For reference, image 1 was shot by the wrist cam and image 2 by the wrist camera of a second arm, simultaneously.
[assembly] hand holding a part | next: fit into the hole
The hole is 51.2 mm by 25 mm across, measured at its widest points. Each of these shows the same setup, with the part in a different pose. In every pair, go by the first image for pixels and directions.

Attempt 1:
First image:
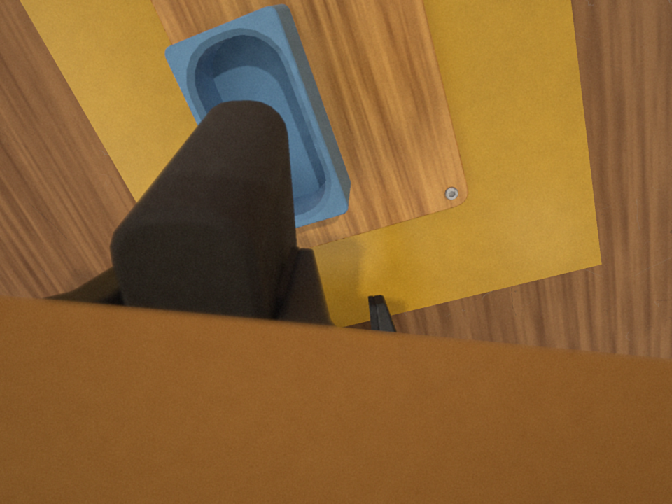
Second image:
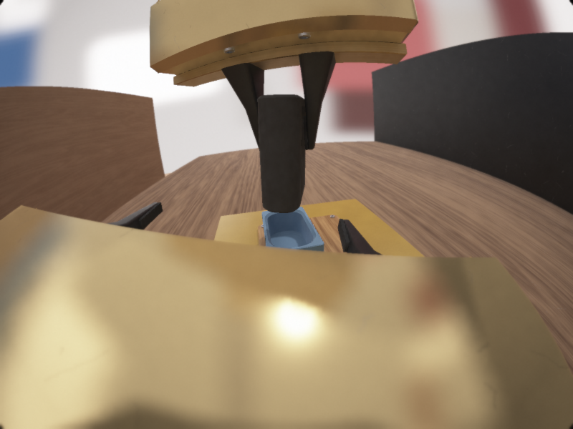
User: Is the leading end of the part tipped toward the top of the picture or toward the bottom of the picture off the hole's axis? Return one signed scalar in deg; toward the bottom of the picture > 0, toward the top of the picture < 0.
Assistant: -3
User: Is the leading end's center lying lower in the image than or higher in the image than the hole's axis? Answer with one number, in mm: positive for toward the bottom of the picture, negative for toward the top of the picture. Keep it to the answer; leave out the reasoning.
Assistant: 7.9
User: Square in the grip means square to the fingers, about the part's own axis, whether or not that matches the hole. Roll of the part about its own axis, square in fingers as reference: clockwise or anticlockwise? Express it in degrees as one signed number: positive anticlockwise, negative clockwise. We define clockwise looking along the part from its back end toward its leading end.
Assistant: 5
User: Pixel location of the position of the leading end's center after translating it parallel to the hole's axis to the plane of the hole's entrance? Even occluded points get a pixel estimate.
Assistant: [271, 164]

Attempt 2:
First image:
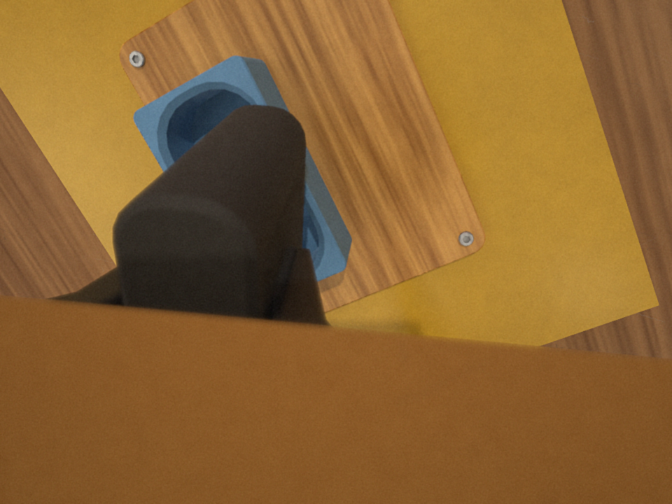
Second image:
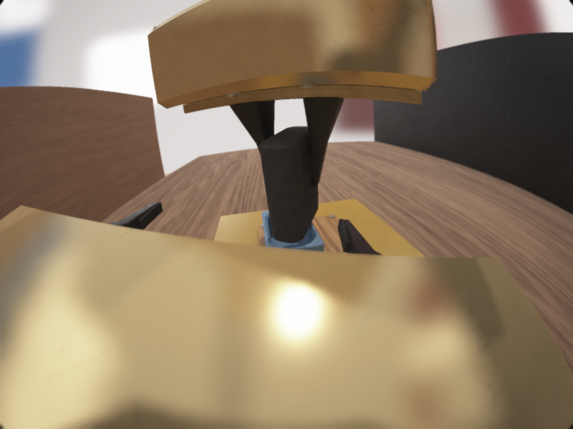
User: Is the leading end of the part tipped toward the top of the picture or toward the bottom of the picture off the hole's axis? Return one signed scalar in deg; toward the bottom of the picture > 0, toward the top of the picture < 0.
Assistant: -9
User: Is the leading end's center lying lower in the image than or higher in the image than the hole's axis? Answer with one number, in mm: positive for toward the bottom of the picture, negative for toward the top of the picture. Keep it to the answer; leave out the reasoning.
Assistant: 0.4
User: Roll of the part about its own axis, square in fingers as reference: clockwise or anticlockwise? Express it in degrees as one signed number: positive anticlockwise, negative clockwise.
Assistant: 0
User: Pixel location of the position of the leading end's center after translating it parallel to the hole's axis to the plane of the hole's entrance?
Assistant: [268, 196]
